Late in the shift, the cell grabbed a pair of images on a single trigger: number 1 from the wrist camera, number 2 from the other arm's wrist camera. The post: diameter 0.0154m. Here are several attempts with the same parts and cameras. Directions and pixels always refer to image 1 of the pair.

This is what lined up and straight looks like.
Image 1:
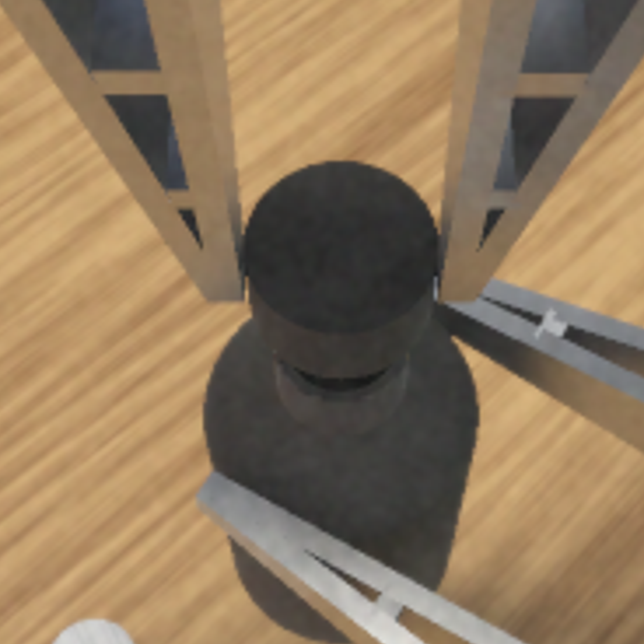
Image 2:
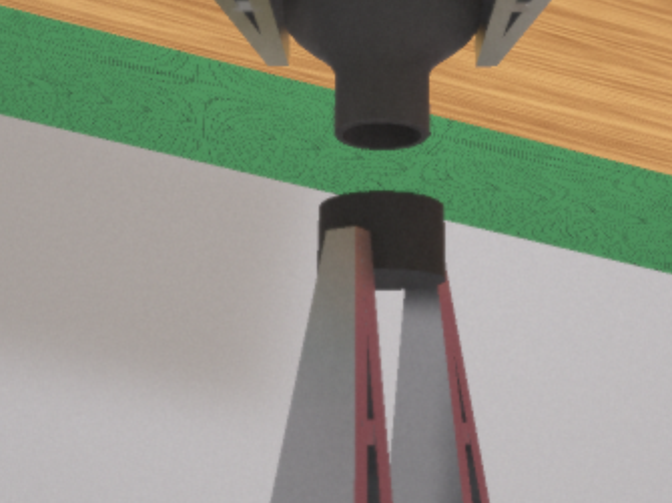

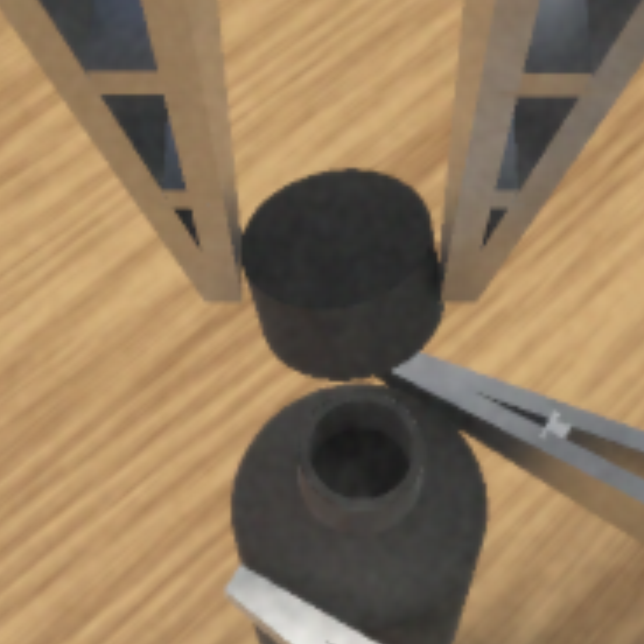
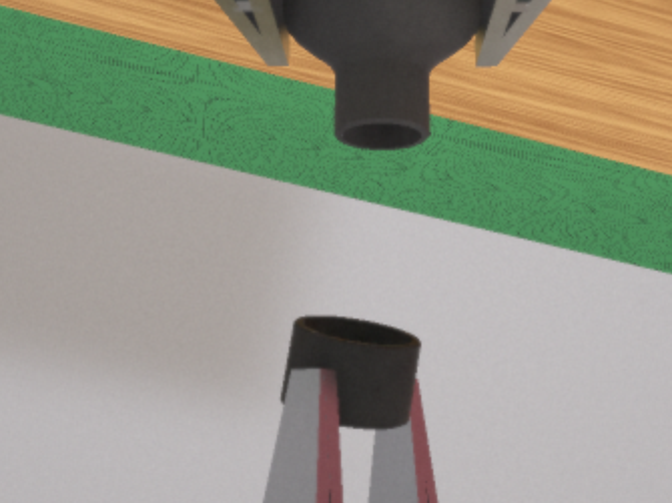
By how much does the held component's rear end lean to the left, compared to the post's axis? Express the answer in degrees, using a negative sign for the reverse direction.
9.5
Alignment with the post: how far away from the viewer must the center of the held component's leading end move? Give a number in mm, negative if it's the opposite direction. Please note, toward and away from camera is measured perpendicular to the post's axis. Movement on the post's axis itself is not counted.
-4.8
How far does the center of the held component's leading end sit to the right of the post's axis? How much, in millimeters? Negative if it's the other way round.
-1.3
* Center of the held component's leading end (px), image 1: (352, 310)
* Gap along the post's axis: 29.3 mm
